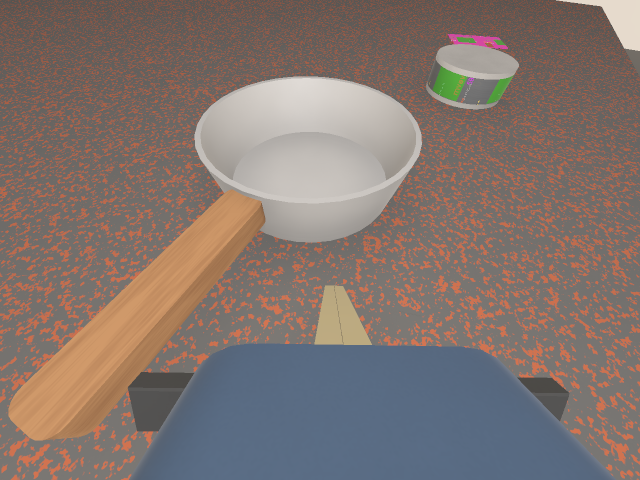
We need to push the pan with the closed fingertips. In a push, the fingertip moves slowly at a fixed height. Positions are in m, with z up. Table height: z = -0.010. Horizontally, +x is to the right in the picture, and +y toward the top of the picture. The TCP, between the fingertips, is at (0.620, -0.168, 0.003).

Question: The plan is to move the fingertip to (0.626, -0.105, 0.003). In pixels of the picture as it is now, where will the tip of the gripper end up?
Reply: (339, 204)

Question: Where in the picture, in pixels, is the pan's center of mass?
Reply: (305, 166)

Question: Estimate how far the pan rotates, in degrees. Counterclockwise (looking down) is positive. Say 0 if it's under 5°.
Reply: 8

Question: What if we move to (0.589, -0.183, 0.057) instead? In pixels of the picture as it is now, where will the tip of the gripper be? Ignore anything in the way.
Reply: (247, 264)
